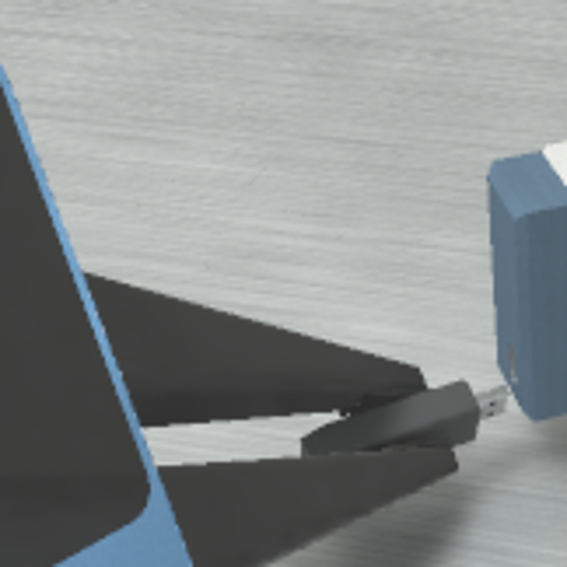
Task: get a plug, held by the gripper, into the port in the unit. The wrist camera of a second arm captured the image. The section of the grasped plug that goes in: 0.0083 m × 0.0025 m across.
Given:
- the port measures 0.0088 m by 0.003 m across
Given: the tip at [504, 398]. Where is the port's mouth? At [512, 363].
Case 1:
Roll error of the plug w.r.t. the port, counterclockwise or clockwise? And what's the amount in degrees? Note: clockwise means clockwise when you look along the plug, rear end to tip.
Unclear from this view: somewhere between 42° clockwise and 5° clockwise. I'd look again from closer, or from another side.
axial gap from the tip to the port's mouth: 2.2 mm
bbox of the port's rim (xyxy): [509, 343, 515, 383]
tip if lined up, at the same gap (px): [501, 365]

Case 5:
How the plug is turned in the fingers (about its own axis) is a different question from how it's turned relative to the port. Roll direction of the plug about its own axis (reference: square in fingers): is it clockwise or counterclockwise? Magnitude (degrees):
Hard to tell from this view: somewhere between 11° clockwise and 26° counterclockwise. I'd look again from closer, or from another side.
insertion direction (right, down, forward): [0.95, -0.25, 0.20]
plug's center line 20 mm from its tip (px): [406, 430]

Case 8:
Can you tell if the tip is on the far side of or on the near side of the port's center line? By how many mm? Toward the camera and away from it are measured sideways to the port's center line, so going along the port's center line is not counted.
Unclear from this view: probably between 2.0 mm to the near side and 10.0 mm to the far side. A closer look or another angle would help.
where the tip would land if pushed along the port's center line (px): [515, 395]

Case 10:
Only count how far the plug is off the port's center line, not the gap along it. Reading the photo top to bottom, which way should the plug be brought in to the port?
Toward the top
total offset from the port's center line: 7.0 mm
